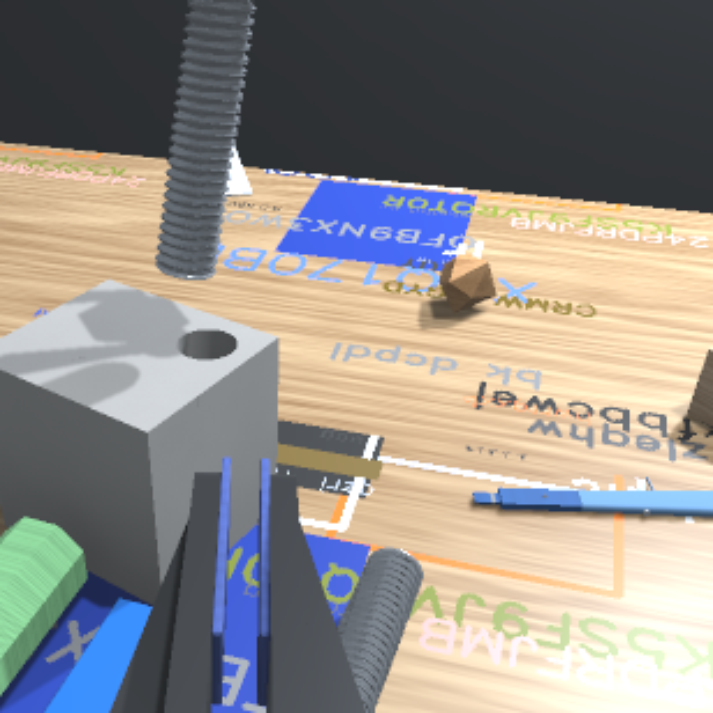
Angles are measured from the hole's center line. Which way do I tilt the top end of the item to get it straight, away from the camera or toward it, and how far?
Toward the camera, 6 degrees
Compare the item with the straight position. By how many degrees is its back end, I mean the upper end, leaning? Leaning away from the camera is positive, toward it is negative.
+6°
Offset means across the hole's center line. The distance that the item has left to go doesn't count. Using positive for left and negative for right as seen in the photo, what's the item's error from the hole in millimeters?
+4.8 mm
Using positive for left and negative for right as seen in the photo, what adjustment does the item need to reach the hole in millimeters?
-4.8 mm
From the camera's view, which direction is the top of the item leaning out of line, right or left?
Right
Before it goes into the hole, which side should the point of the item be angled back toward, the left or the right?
It should be angled back toward the right.
